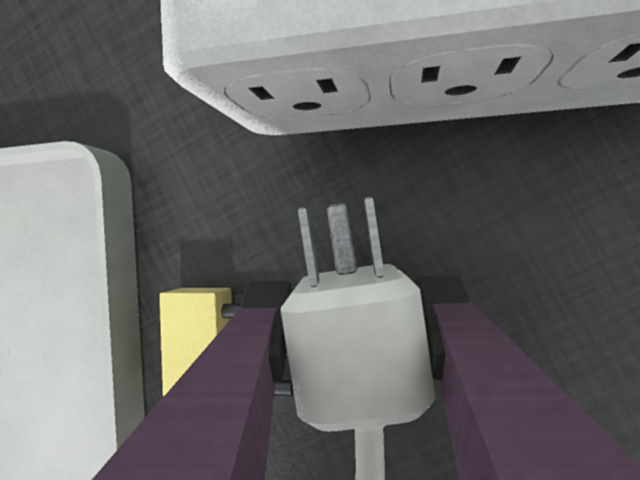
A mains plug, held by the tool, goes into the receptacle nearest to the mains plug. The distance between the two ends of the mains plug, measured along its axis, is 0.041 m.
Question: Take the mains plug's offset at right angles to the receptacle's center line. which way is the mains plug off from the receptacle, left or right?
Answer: right
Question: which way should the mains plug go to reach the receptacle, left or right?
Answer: left
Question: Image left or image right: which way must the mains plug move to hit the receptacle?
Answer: Image left
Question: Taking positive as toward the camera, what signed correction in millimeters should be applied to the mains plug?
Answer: +3 mm
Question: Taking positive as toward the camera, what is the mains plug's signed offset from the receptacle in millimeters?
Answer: -3 mm
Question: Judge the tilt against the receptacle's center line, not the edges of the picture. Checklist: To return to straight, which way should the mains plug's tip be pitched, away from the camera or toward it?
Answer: The tip should be pitched 1.8° away from the camera.
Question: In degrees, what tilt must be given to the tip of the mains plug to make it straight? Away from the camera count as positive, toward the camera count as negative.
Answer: +1.8°
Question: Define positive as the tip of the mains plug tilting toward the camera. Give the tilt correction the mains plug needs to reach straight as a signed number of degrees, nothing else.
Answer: -1.8
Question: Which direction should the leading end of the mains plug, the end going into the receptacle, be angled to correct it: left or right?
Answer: right
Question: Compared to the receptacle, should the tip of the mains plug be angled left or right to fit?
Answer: Right.
